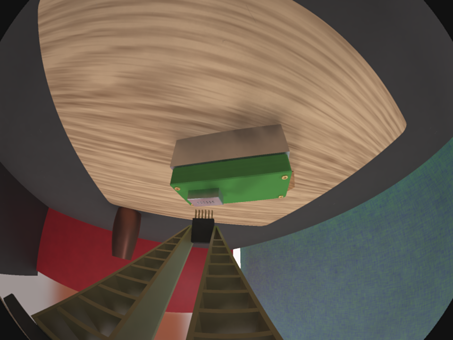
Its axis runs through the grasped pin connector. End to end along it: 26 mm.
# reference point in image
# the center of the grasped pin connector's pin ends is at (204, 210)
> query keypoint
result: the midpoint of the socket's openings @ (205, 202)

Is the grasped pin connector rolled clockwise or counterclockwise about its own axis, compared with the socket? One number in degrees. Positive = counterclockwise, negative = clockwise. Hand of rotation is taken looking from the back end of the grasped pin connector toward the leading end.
-12
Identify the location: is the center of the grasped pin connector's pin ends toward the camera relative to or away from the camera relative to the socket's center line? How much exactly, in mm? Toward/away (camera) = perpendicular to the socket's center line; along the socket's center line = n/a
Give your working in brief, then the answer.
Leading end at (204, 210), socket at (205, 202)
Gap along the axis ≈ 8.2 mm
Pushed straight in, it lands at (204, 200)
Its miss has a component of 1.5 px toward the camera
Scale that way ≈ 0.47 px/mm
Offset = 1.5 / 0.47 = 3.2 mm
Answer: Toward, 3.2 mm
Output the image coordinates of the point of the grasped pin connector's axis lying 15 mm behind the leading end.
(203, 228)
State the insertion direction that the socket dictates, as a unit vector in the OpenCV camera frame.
[0.00, -0.83, 0.56]
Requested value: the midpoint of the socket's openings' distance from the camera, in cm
13.4 cm
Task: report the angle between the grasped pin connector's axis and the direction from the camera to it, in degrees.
70°
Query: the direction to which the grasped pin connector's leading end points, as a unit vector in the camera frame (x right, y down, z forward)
[0.00, -0.83, 0.56]
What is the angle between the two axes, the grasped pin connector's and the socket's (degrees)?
0°
